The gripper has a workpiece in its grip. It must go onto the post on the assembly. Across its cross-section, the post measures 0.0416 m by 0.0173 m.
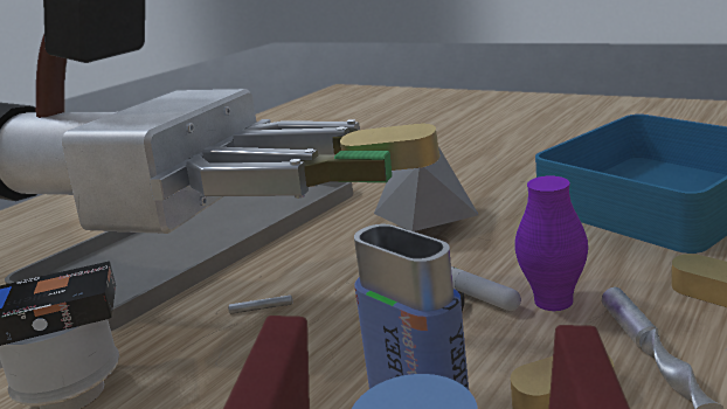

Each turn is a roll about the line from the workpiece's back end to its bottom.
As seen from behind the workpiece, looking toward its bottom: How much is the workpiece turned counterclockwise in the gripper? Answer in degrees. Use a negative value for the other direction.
9
